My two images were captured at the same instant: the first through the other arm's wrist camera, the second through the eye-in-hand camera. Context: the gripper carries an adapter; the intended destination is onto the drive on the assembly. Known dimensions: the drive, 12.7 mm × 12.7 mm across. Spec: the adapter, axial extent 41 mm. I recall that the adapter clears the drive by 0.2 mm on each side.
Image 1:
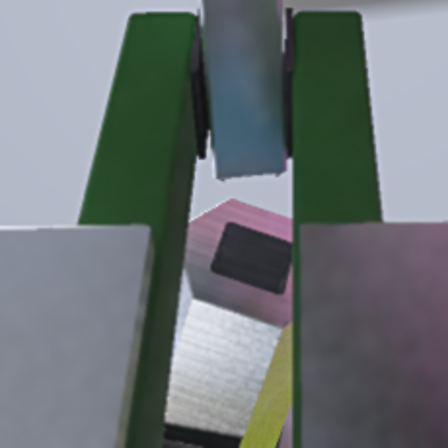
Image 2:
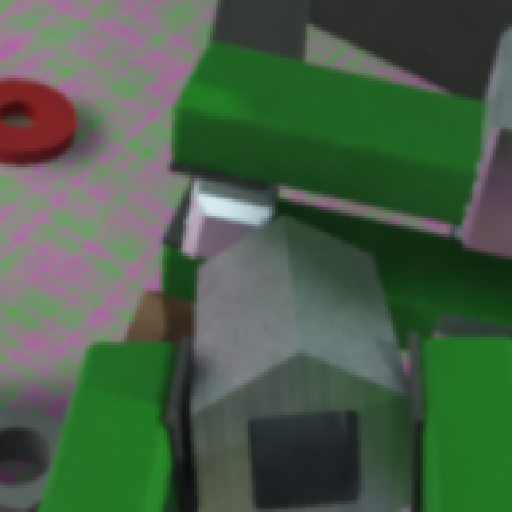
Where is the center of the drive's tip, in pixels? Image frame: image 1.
(249, 159)
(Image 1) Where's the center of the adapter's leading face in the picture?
(254, 256)
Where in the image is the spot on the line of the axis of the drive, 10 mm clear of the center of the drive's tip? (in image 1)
(251, 203)
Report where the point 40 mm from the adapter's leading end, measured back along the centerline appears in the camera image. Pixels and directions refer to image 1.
(200, 420)
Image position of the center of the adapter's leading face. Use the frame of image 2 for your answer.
(288, 304)
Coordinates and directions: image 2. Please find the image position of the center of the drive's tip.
(226, 240)
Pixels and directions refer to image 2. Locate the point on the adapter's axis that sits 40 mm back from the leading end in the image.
(305, 455)
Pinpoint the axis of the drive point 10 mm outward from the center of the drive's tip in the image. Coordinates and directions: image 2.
(220, 282)
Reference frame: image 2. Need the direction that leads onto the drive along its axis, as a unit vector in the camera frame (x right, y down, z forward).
[0.00, -0.63, 0.78]
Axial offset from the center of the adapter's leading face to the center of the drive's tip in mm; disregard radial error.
12.1 mm
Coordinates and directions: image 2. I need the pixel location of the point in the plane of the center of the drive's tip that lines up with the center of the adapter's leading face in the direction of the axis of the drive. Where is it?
(292, 252)
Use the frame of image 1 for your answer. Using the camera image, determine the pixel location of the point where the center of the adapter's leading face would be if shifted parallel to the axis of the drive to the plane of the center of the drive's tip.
(251, 202)
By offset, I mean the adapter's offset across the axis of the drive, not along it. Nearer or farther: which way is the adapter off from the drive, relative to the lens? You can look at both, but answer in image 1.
Nearer
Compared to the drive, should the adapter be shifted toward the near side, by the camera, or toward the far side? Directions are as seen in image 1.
Toward the far side, 10.5 mm.
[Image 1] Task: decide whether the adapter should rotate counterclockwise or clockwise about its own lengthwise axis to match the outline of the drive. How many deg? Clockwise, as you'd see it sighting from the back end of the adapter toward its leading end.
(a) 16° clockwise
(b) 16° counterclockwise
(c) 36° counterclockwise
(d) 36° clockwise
a
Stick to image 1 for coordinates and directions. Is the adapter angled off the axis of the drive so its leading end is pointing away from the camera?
Yes
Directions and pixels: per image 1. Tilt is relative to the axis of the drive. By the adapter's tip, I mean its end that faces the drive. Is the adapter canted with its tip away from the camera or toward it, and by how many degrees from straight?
Tip away from the camera, 3°
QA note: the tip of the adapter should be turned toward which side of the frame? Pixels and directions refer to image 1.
Left
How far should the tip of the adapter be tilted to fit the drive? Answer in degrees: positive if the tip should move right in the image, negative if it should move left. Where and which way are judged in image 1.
-17°
